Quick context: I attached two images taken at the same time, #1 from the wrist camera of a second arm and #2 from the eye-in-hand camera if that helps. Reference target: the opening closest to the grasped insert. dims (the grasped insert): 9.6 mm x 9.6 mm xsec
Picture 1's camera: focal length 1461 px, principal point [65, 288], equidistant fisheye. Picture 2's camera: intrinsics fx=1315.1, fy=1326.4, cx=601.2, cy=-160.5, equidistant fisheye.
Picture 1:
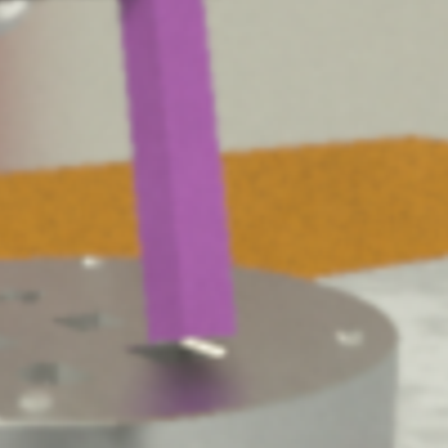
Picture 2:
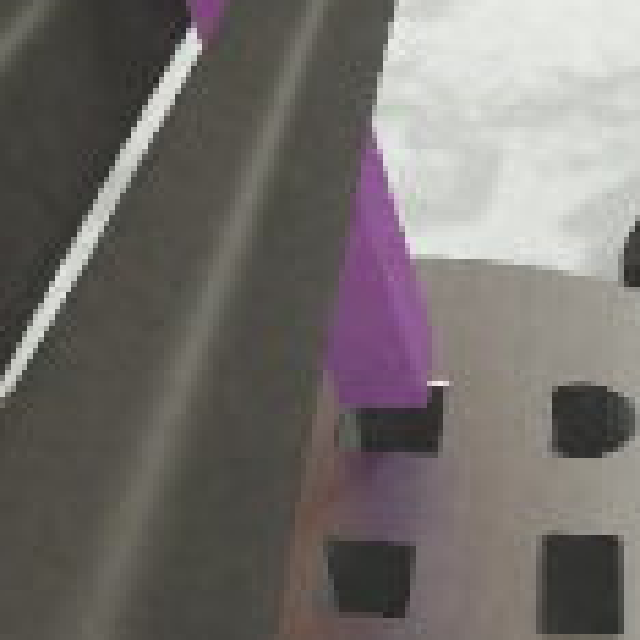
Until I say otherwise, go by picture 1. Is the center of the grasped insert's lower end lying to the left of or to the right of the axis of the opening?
Right
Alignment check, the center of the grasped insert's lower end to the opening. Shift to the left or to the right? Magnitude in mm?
3 mm left
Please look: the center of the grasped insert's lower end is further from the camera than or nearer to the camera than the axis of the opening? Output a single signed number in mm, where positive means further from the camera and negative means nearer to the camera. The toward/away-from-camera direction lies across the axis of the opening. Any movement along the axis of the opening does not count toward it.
-3
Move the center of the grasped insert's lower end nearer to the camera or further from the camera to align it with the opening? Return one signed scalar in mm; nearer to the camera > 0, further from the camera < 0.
-3
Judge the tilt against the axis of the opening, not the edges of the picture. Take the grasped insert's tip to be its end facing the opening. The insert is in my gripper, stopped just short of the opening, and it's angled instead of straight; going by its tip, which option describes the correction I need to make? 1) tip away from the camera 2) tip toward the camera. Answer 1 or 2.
1
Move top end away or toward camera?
toward
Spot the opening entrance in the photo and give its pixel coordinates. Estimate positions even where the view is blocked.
[172, 350]
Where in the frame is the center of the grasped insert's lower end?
[192, 338]
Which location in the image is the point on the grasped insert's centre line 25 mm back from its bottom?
[177, 175]
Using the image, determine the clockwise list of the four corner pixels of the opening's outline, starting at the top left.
[123, 348], [179, 338], [222, 353], [164, 364]
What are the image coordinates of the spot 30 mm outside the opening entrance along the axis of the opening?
[172, 158]
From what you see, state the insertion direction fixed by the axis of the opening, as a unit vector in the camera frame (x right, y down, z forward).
[0.01, 0.98, 0.22]
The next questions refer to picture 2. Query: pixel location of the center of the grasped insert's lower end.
[388, 371]
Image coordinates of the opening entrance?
[391, 415]
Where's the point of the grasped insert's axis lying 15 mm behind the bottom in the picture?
[361, 294]
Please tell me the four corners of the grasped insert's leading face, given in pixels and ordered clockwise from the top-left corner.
[352, 337], [433, 336], [427, 407], [342, 407]
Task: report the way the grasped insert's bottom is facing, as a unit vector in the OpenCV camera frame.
[0.07, 0.82, 0.57]
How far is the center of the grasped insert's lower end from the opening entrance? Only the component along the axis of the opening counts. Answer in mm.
3 mm
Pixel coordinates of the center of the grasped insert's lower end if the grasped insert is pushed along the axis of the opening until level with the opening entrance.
[390, 389]
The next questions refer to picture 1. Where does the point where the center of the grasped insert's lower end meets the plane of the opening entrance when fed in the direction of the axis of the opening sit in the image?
[192, 356]
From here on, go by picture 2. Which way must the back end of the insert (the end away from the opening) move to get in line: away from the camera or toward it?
Away from the camera
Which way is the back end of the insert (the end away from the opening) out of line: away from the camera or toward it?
Toward it
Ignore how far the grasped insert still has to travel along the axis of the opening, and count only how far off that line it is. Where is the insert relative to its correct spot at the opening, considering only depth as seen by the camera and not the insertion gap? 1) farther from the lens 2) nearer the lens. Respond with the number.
1
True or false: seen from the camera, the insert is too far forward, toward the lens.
False
